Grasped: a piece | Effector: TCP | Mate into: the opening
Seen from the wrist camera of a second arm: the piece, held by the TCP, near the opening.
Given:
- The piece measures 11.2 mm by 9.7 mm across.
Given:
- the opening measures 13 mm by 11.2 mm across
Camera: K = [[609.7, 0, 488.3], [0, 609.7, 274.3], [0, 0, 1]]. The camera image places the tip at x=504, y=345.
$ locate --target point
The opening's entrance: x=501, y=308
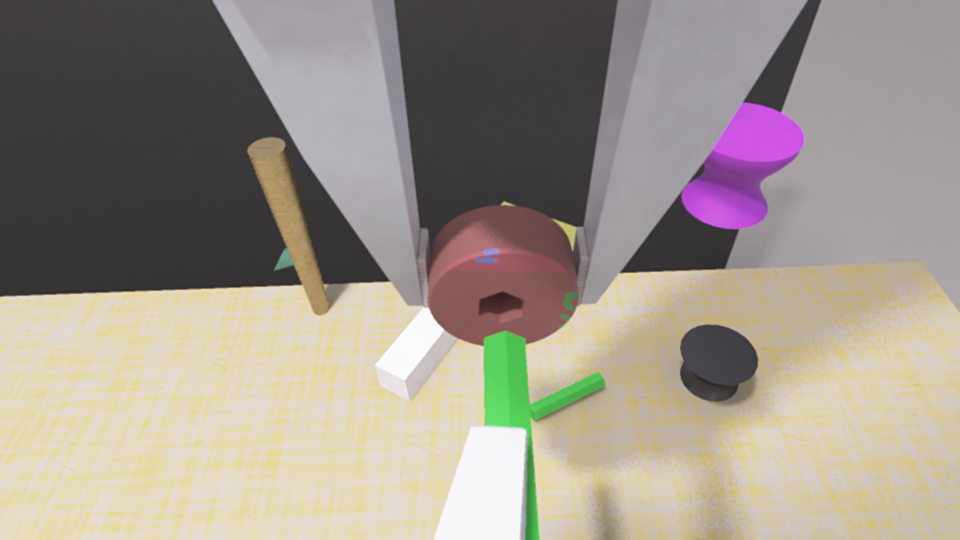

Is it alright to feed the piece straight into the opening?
Yes. It's lined up and straight, so push it straight in.
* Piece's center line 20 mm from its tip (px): x=507, y=419
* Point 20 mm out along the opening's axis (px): x=503, y=374
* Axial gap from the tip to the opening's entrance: 11.4 mm
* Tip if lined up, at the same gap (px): x=502, y=344
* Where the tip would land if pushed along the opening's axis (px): x=502, y=308
